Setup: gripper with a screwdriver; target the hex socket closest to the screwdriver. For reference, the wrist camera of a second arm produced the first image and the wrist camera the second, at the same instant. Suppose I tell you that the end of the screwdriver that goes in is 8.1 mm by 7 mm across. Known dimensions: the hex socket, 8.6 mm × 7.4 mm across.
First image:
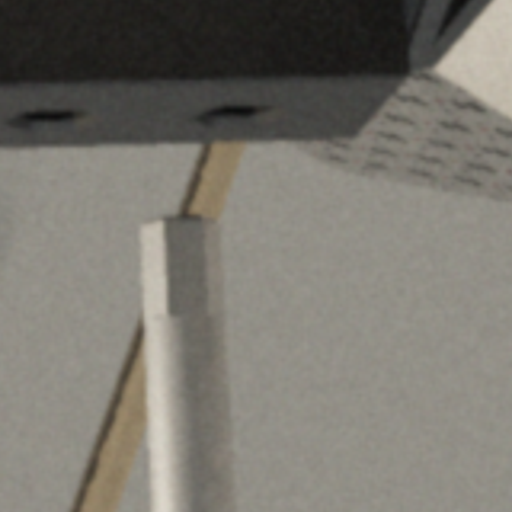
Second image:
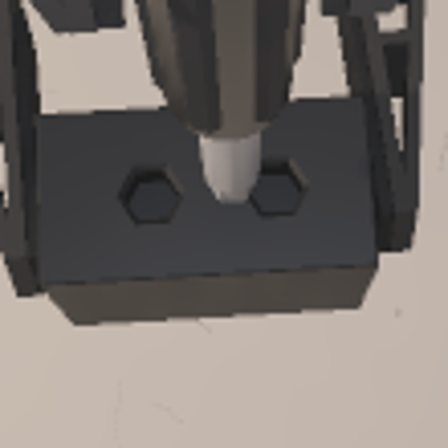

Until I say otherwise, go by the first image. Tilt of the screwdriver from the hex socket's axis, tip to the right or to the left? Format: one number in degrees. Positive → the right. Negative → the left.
0

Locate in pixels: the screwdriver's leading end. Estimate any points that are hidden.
[180, 220]

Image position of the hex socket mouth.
[239, 116]

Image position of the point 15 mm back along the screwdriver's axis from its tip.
[187, 371]

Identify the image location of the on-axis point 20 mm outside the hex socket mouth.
[251, 310]

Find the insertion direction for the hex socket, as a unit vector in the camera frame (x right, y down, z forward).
[-0.04, -0.95, 0.30]

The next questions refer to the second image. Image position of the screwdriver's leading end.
[232, 178]

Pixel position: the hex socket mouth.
[276, 186]

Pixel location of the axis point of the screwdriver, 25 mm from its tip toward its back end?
[230, 144]

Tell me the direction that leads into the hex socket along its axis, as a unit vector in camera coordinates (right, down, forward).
[0.01, 0.30, 0.95]

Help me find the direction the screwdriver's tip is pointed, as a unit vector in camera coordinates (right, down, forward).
[0.01, 0.31, 0.95]

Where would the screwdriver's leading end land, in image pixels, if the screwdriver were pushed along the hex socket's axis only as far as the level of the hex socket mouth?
[233, 191]

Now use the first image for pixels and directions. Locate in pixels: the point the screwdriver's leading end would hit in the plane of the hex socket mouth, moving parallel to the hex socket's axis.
[175, 118]

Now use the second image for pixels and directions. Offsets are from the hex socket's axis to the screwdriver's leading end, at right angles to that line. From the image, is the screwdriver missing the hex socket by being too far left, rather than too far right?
Yes

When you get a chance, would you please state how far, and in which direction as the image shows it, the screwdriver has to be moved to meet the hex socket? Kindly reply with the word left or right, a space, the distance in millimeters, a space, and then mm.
right 6.6 mm
